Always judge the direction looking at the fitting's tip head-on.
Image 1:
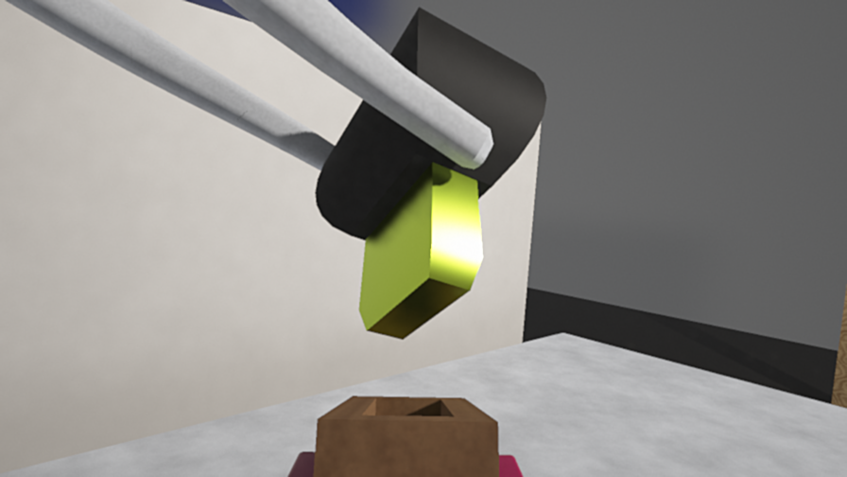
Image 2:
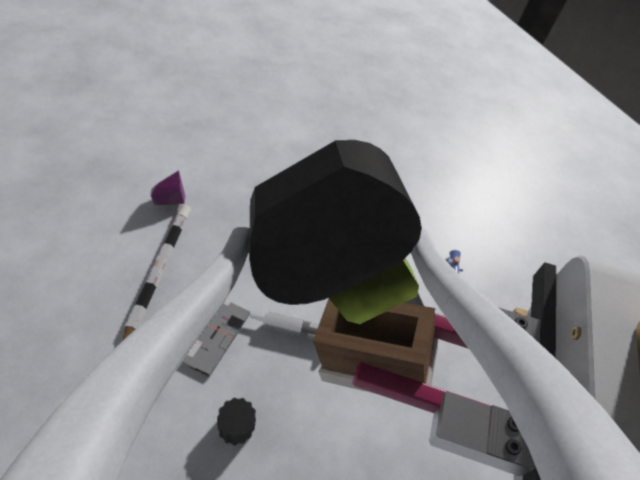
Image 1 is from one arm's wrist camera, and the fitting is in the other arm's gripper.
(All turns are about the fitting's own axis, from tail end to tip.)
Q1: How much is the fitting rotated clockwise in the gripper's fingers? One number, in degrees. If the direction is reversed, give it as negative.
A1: 9
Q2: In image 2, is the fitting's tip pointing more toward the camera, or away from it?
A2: away
